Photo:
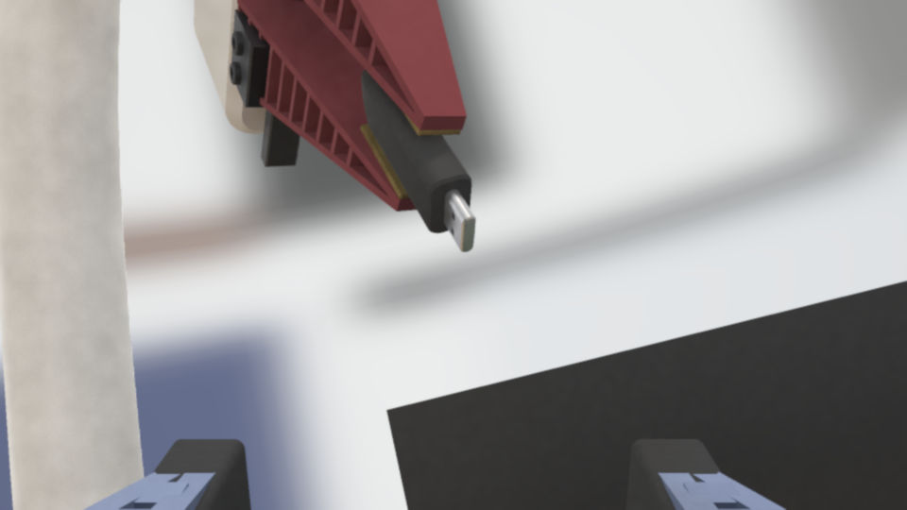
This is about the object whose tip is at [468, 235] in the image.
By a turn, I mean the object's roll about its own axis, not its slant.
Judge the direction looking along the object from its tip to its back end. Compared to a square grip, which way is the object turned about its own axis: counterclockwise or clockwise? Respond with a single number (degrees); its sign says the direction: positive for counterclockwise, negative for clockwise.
15.1

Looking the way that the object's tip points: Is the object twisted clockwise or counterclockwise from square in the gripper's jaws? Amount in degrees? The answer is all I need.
clockwise, 15.1°
